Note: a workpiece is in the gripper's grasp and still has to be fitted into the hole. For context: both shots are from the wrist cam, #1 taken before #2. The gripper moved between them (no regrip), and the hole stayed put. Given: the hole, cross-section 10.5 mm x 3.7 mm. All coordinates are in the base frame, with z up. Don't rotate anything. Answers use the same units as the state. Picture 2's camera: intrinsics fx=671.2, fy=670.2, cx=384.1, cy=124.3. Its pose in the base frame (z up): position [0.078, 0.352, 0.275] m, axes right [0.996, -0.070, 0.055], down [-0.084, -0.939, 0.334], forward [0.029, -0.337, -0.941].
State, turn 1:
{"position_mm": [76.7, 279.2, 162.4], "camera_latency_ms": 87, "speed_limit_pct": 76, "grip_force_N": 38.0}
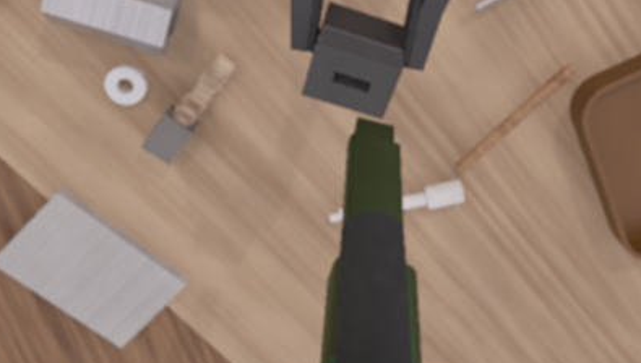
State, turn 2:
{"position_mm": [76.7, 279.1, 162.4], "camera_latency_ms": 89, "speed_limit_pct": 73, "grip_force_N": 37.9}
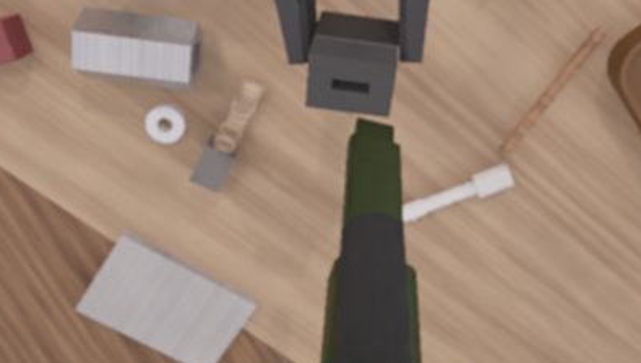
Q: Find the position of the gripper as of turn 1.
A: [76.7, 279.2, 162.4]
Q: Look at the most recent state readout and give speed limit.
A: 73%
